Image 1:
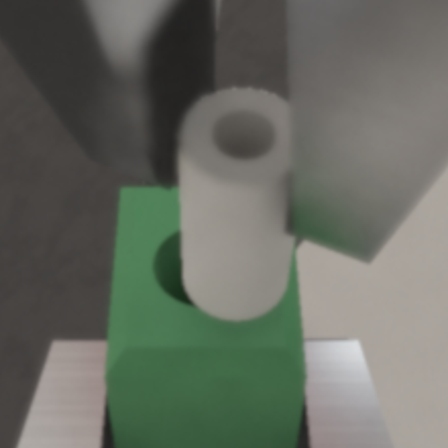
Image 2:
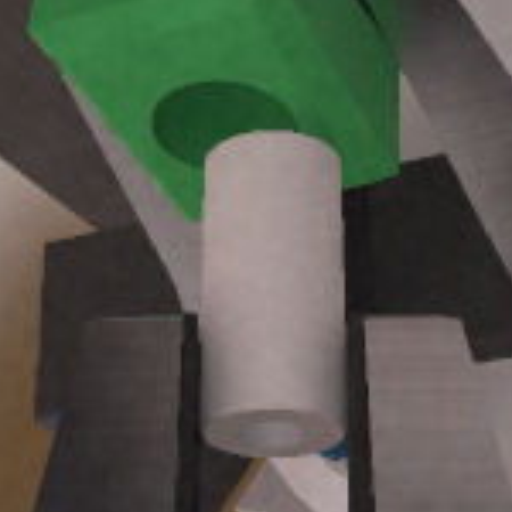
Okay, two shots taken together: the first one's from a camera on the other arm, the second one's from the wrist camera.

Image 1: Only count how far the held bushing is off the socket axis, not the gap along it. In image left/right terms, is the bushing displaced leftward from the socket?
No
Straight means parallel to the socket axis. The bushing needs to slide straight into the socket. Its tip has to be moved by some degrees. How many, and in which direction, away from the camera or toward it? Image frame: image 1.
8 degrees, toward the camera.
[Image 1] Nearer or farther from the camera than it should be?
nearer
